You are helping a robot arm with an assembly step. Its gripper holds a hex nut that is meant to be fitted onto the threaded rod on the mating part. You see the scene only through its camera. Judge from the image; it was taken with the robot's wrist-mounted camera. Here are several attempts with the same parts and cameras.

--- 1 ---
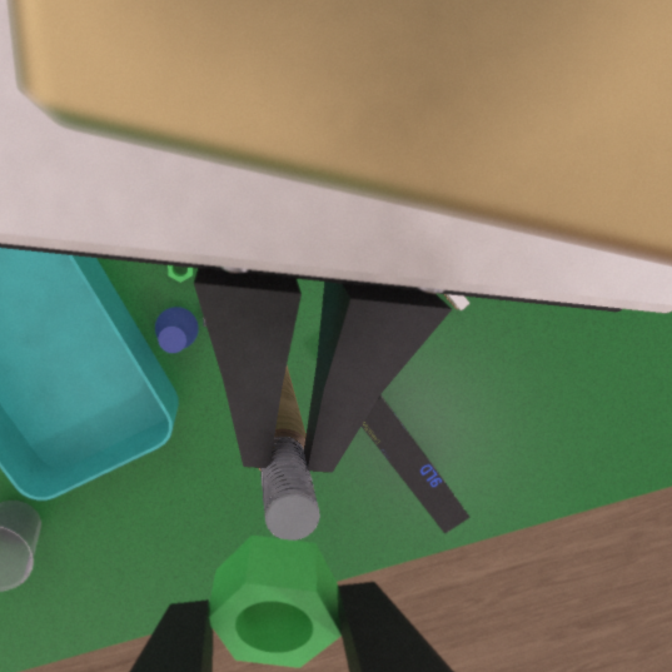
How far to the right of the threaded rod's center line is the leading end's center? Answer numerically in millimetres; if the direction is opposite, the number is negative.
-4.5
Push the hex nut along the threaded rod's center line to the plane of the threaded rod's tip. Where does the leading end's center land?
(271, 520)

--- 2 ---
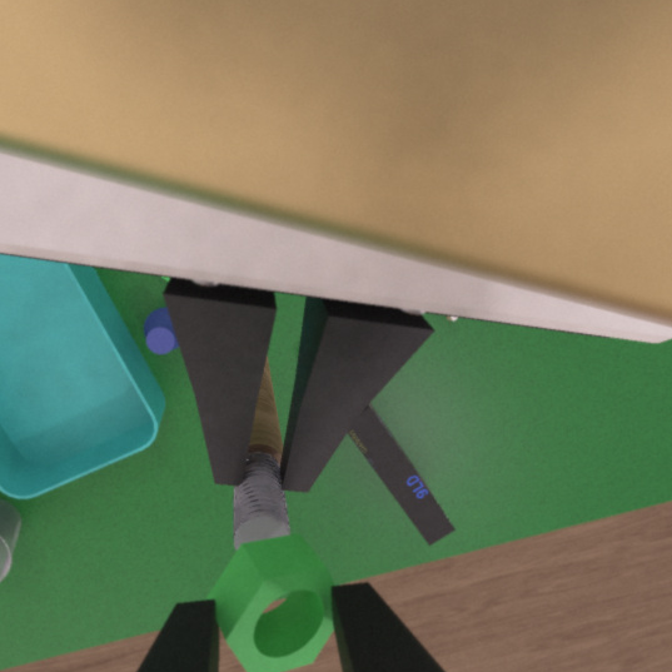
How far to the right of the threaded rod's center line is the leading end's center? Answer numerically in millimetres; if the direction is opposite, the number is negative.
-0.1
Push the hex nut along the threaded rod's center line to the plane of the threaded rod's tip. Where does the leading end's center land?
(262, 541)

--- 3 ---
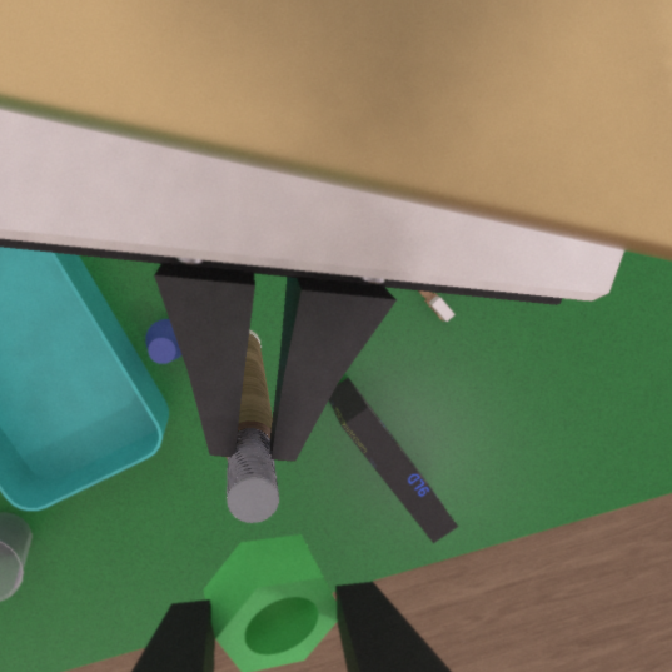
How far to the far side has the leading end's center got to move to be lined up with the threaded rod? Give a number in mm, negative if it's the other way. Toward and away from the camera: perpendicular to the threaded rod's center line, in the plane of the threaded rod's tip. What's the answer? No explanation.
-1.5
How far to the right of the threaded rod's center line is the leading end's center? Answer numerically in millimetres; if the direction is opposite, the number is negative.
1.1
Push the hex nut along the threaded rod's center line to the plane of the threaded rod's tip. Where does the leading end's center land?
(258, 506)

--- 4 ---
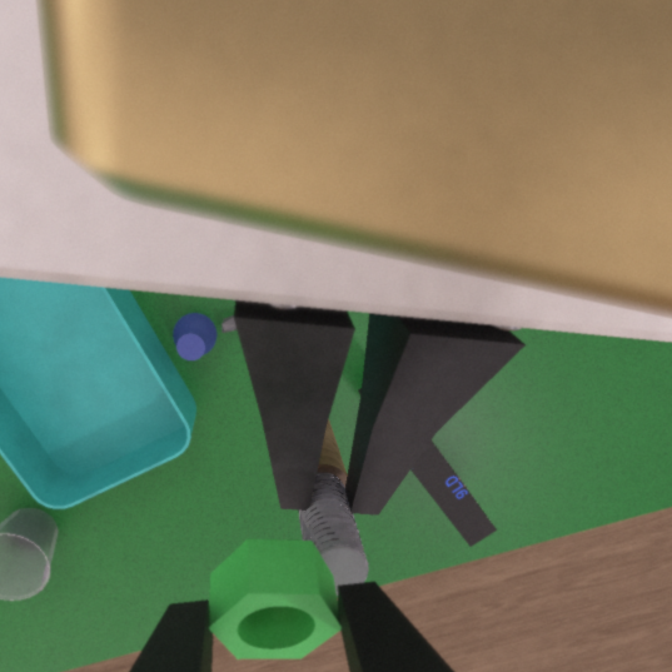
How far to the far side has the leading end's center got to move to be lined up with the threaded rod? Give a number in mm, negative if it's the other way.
5.2
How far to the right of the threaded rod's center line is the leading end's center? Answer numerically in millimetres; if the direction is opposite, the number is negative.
-12.1
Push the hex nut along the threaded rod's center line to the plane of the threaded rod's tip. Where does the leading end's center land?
(272, 559)

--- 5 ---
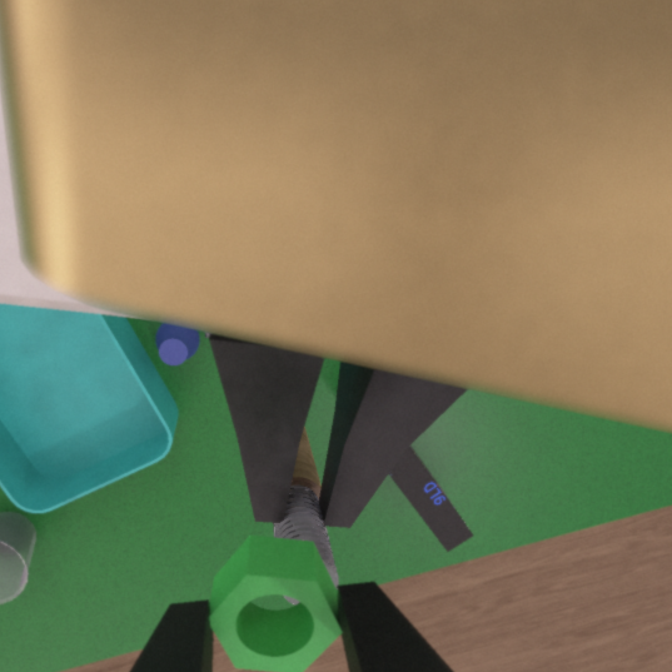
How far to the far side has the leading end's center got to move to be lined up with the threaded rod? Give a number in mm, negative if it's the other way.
6.8
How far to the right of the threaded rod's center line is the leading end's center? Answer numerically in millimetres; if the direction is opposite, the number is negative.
-6.3
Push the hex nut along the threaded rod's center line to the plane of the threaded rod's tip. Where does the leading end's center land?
(273, 561)
